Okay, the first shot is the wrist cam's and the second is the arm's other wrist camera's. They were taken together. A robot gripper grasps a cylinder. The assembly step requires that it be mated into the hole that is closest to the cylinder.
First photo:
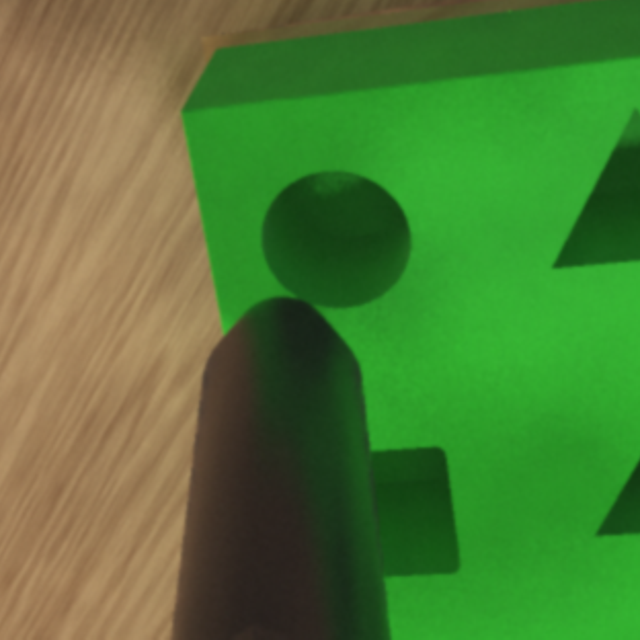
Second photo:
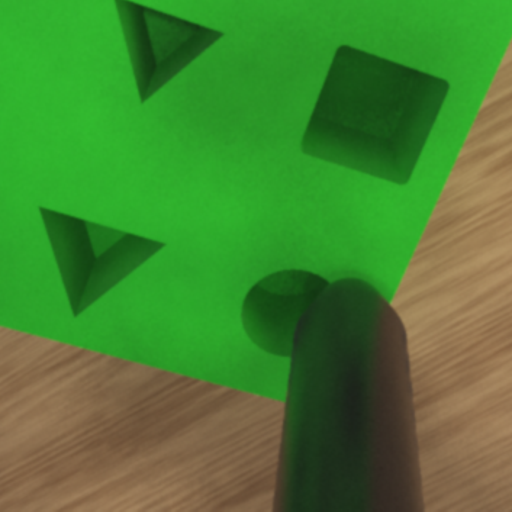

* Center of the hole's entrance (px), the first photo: [335, 240]
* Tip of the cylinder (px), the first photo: [282, 340]
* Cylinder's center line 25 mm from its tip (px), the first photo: [282, 418]
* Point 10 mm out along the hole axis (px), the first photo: [331, 265]
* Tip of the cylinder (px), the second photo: [350, 308]
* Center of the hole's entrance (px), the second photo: [292, 314]
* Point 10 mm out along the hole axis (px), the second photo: [293, 335]
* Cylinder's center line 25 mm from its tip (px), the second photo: [349, 364]
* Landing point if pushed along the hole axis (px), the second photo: [346, 285]
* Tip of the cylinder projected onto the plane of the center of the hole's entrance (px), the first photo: [289, 310]
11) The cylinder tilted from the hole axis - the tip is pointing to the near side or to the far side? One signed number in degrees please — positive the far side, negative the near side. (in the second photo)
3.2
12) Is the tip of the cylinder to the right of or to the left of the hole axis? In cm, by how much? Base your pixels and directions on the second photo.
1.47 cm right
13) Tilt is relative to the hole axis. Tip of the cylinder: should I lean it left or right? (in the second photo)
Left.
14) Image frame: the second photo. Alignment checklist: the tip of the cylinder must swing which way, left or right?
left
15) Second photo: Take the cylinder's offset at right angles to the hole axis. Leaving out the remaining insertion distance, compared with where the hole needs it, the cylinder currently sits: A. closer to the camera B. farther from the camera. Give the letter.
A
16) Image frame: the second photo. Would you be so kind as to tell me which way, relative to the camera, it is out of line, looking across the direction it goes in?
Toward the camera
